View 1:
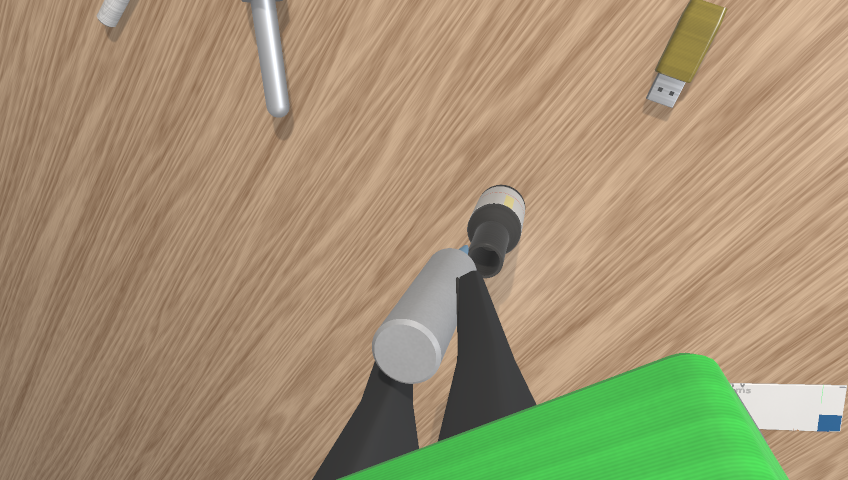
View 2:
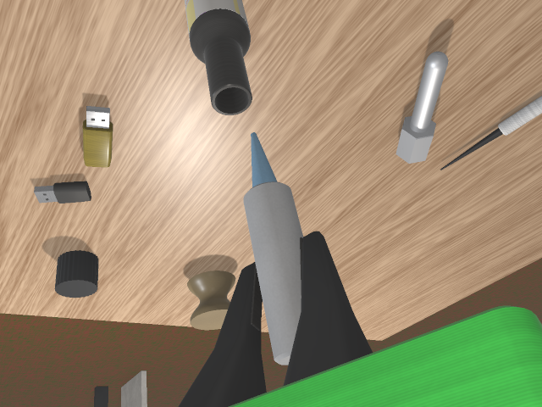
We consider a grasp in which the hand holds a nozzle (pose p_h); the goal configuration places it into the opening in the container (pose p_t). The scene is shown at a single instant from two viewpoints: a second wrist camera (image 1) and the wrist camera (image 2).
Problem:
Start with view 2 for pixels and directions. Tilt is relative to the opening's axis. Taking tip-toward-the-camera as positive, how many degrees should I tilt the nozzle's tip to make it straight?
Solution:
-4.1 degrees

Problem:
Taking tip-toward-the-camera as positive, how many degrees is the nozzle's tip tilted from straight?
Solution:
4.1 degrees

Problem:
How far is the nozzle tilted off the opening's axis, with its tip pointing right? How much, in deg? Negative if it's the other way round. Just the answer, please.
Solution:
-0.6

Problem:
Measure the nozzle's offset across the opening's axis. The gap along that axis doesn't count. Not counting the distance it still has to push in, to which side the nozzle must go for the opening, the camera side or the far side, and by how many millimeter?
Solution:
To the camera side, 10 mm.

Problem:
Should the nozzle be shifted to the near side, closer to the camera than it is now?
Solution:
Yes
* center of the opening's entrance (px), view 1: x=484, y=261
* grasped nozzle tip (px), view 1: x=465, y=247
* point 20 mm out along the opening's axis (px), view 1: x=477, y=282
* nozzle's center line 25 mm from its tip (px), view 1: x=453, y=269
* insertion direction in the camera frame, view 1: [0.23, -0.35, 0.91]
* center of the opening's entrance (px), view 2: x=231, y=100
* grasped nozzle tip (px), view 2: x=253, y=134
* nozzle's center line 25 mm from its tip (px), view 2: x=265, y=188
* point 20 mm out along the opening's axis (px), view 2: x=239, y=140
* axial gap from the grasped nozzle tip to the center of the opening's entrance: 9 mm
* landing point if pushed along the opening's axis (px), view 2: x=249, y=116
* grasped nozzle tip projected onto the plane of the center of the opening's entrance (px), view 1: x=469, y=238

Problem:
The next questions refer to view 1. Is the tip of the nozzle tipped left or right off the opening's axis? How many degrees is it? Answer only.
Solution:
2.1° right
